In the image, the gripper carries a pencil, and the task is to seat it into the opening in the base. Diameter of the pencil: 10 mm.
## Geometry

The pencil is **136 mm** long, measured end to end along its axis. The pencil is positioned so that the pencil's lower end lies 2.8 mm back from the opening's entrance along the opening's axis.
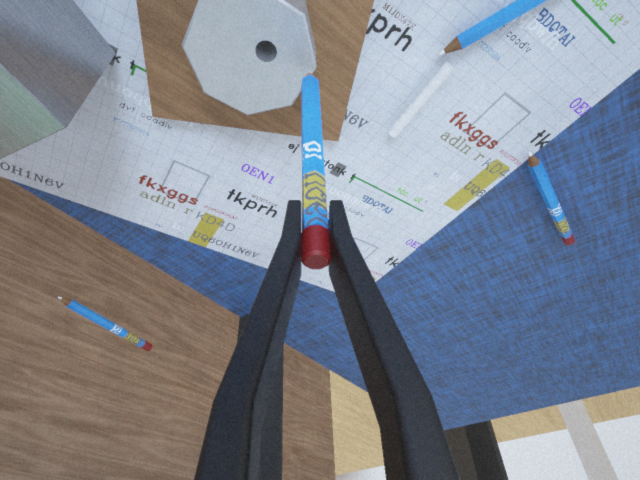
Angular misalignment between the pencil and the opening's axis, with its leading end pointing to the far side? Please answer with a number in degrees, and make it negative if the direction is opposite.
0
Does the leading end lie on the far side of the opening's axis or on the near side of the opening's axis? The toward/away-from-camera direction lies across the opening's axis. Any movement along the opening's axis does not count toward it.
far side
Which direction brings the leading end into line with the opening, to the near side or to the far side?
near side
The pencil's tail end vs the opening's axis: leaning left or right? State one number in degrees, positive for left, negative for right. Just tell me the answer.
0
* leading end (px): (309,72)
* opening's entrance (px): (266,51)
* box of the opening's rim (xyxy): [255, 40, 276, 62]
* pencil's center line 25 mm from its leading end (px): (310,94)
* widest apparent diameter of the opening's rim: 23 px
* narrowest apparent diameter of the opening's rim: 21 px
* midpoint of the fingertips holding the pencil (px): (314,222)
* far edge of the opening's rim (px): (266,62)
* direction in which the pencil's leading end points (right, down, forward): [-0.03, -0.74, 0.67]
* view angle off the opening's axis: 24°
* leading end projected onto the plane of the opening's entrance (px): (309,69)
